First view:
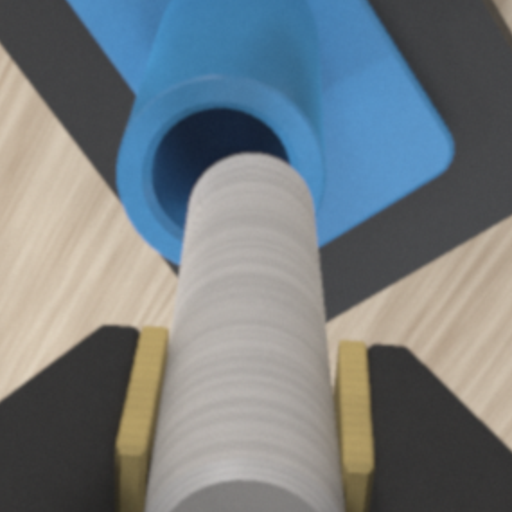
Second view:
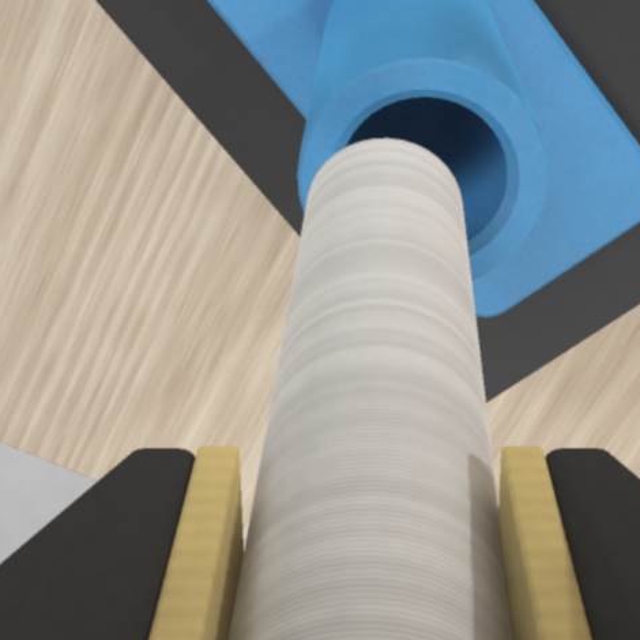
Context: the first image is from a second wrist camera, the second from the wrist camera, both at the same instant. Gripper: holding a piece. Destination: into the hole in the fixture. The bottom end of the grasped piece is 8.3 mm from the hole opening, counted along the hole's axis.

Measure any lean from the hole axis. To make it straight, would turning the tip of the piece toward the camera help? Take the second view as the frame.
No
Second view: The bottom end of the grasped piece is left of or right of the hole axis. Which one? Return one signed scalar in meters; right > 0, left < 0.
-0.0040
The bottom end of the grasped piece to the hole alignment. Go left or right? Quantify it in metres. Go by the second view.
right, 0.0040 m
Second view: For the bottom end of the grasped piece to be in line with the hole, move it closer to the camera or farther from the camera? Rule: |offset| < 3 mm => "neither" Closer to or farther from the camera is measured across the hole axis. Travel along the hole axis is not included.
neither
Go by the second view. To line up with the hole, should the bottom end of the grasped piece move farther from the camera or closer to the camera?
farther
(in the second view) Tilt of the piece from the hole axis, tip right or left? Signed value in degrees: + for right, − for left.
1.1
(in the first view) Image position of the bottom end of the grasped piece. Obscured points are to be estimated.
[251, 211]
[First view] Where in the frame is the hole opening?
[220, 179]
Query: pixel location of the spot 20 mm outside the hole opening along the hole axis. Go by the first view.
[212, 243]
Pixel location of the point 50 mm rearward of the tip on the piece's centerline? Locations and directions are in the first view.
[247, 401]
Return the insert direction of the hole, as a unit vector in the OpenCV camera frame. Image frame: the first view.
[0.08, -0.50, 0.86]
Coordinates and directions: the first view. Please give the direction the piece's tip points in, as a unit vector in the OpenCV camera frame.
[0.07, -0.45, 0.89]
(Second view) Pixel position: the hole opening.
[423, 181]
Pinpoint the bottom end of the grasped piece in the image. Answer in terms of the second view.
[384, 205]
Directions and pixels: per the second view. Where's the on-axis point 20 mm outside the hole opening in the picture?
[432, 265]
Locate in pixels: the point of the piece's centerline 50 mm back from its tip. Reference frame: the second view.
[372, 597]
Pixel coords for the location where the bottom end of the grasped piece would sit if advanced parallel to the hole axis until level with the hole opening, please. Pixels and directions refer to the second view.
[384, 174]
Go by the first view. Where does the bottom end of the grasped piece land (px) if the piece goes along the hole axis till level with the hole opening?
[252, 186]
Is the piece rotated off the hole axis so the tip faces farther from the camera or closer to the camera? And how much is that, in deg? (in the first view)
farther, 3.1 degrees
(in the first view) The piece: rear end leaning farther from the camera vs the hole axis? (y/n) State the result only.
no
